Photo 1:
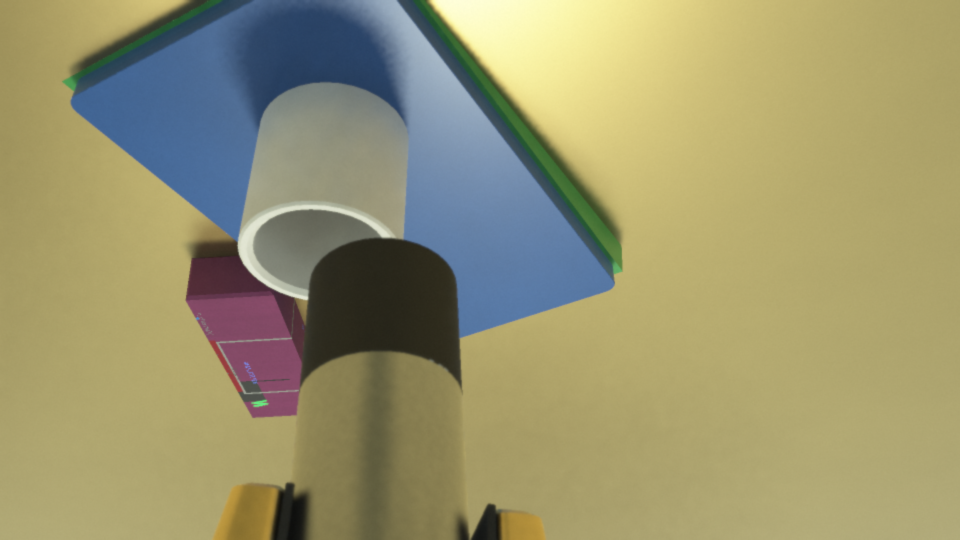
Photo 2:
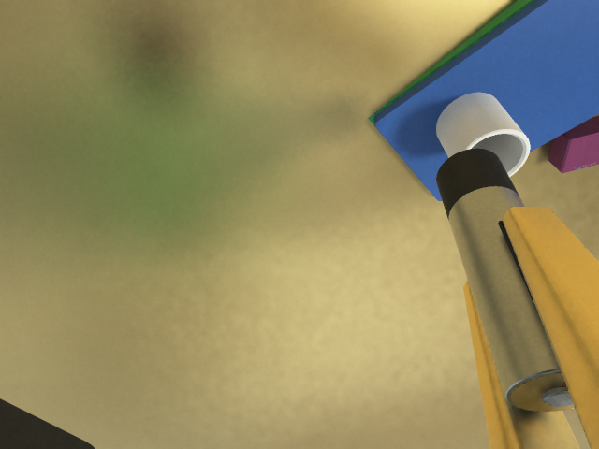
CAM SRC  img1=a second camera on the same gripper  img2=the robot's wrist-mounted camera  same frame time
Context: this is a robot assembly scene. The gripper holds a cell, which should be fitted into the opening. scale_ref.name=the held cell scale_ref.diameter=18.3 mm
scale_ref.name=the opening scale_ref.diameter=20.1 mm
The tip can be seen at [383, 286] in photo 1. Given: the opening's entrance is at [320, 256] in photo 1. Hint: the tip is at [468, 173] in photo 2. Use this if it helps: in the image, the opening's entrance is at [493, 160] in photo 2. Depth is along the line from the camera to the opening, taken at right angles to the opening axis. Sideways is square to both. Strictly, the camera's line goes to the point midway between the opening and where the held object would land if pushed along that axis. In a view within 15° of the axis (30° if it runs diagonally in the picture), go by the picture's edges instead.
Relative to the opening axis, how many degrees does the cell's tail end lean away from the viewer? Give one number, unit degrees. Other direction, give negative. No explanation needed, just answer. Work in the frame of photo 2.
-5
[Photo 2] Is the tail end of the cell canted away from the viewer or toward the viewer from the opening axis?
toward
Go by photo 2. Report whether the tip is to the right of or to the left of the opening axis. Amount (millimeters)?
8.2 mm left
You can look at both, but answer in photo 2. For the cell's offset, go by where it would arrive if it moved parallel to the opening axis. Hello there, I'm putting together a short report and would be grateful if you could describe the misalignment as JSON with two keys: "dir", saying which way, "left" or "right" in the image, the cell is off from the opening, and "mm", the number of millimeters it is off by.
{"dir": "left", "mm": 8.2}
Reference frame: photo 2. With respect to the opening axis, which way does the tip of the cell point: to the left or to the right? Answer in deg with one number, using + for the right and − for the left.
4
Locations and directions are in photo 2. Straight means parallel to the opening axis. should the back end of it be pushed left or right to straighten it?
right
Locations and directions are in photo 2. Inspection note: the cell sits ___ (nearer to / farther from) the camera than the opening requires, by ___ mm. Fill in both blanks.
Nearer to, 17.5 mm
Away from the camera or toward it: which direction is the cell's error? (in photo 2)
Toward the camera.
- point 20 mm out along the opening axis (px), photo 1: [306, 372]
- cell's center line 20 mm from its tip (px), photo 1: [380, 421]
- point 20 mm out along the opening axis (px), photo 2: [519, 199]
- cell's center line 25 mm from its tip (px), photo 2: [493, 234]
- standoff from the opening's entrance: 16.9 mm
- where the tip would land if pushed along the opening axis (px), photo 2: [449, 141]
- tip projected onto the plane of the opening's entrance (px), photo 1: [390, 185]
